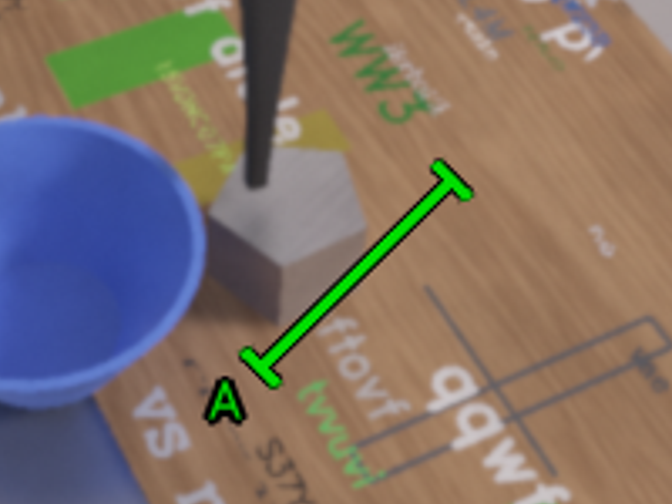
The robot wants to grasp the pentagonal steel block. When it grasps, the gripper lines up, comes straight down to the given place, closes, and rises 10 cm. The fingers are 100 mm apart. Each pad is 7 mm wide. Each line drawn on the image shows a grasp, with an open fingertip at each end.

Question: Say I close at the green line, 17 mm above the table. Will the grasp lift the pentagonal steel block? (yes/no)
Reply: no
